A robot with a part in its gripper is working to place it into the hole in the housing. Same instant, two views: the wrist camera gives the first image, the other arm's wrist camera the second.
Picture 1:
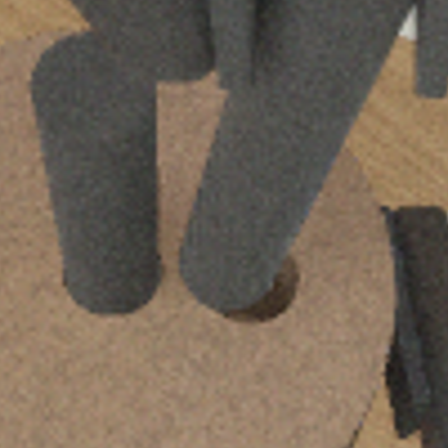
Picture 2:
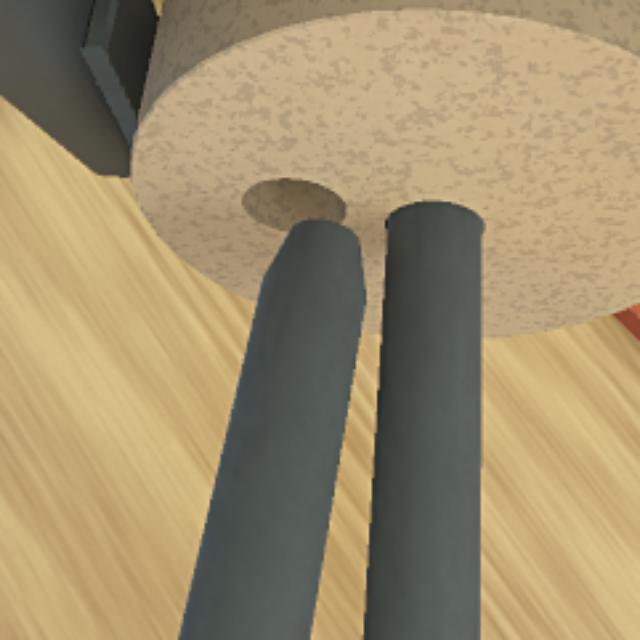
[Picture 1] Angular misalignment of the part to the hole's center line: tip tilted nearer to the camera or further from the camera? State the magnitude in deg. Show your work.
If it were straight, the part would be seen about 19° from end-on
It's seen about 18° from end-on
Its back end leans 19 - 18 = 1° nearer to the camera, so its tip points further from the camera
Answer: 1 deg further
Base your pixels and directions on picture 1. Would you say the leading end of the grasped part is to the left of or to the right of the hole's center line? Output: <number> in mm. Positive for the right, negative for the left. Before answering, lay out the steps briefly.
Tip at [221, 279], hole at [250, 277]
Gap along the axis ≈ 4.4 mm
Pushed straight in, it lands at [220, 292]
Its miss has a component of 28.6 px to the left
Scale that way ≈ 9.12 px/mm
Offset = 28.6 / 9.12 = 3.1 mm
Answer: -3.1
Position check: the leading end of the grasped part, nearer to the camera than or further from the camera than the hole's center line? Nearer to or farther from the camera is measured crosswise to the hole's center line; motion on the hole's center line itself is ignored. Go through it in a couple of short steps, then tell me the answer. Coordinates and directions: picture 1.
Picture 1: tip at [221, 279], hole at [250, 277]
Picture 2: tip at [325, 239], hole at [295, 207]
Let g be the gap along the axis, d the offset away from picture 1's camera, and s the offset to the right in picture 1
s ≈ -3.1 mm
In picture 1 it looks -0.6 mm out along the axis: 0.33 g + 0.94 d + 0.02 s = -0.6
In picture 2 it looks 2.9 mm out along the axis: 0.86 g + 0.52 d - 0.05 s = 2.9
Solving: g = 4.5 mm, d = -2.1 mm
Answer: Nearer
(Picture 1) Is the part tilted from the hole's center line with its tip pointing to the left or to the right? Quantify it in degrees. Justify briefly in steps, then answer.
Tip at [221, 279]
50 mm back along its center line: [293, 99]
If it were straight, that would be at [238, 70]
The difference has a component of 58.1 px to the right
At about 12.72 px/mm, that's 58.1 / 12.72 = 4.6 mm
Its back end leans asin(4.6 / 50) = 5° that way, so its tip points to the left
Answer: 5 deg left
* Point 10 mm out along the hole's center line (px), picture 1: [254, 246]
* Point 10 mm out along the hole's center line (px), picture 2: [285, 292]
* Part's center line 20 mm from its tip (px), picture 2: [288, 422]
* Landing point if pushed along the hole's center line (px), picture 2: [328, 202]
